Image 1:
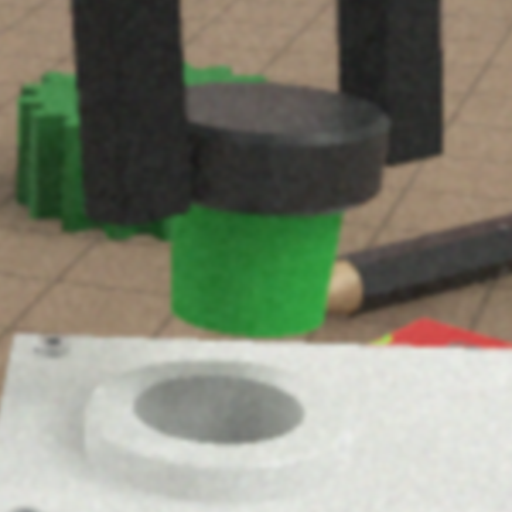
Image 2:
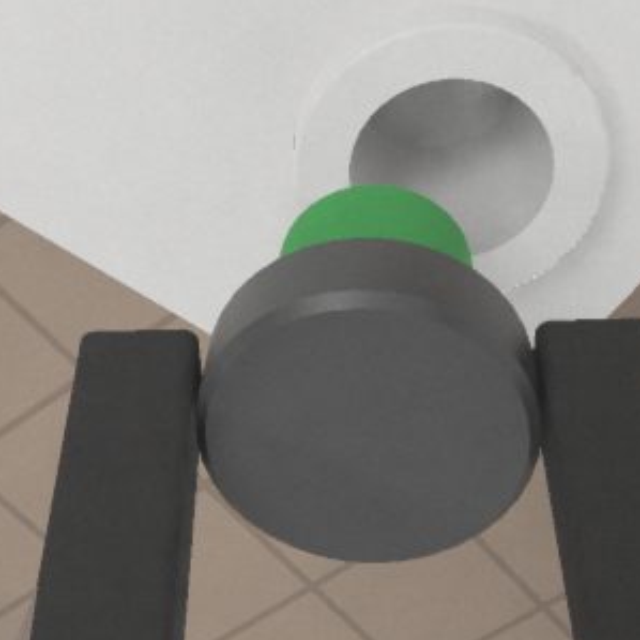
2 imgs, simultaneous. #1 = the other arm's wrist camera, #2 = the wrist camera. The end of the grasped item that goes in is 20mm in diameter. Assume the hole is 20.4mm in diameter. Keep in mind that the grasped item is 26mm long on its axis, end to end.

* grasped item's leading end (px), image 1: [246, 312]
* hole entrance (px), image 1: [218, 408]
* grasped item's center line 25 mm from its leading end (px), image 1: [267, 111]
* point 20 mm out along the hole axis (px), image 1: [227, 252]
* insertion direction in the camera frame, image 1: [0.04, 0.90, 0.43]
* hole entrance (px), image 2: [451, 171]
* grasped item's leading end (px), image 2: [375, 267]
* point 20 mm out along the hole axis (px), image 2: [470, 280]
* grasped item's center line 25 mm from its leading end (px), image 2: [366, 437]
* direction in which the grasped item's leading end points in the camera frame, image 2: [0.06, -0.48, 0.88]
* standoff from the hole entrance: 9 mm
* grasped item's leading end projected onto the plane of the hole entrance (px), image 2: [372, 220]
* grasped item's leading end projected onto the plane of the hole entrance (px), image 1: [242, 379]

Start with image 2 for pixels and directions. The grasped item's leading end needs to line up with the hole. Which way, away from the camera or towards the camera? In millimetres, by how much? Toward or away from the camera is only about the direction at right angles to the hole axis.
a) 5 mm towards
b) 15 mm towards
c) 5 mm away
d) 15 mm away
a

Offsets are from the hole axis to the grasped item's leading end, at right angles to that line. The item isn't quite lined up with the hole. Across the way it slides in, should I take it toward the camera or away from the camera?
toward

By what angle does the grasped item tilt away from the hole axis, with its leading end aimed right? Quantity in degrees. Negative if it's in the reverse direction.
3.7

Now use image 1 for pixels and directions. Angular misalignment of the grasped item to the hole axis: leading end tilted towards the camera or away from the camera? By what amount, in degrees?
towards, 3.0 degrees
